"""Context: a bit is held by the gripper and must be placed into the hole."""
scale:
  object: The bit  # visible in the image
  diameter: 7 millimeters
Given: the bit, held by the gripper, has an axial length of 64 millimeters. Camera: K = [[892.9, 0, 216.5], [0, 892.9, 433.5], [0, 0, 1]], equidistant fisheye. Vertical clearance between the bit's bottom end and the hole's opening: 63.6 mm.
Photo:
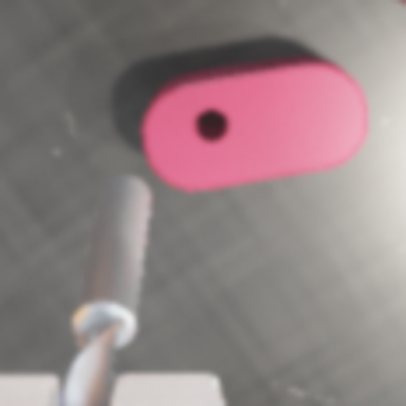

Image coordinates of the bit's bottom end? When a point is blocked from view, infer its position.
[124, 193]
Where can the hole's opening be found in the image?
[211, 125]
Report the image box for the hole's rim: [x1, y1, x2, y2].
[194, 108, 229, 142]
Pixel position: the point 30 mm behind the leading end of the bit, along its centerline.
[101, 339]
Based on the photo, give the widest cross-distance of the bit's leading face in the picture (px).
41 px
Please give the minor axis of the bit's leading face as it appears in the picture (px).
34 px
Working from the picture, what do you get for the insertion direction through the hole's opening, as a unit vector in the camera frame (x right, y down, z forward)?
[0.00, -0.50, 0.86]
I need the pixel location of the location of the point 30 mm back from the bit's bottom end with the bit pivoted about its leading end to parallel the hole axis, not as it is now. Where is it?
[97, 266]
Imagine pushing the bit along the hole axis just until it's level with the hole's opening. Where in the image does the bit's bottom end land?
[155, 115]
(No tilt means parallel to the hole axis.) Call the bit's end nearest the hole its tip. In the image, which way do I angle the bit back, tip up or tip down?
Tip down
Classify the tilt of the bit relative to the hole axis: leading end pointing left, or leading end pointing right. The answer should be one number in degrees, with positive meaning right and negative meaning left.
0
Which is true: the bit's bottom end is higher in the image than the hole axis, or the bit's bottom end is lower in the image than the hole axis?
Higher
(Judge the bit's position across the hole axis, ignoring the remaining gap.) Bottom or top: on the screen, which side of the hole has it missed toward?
top
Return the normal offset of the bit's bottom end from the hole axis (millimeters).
11.7 mm
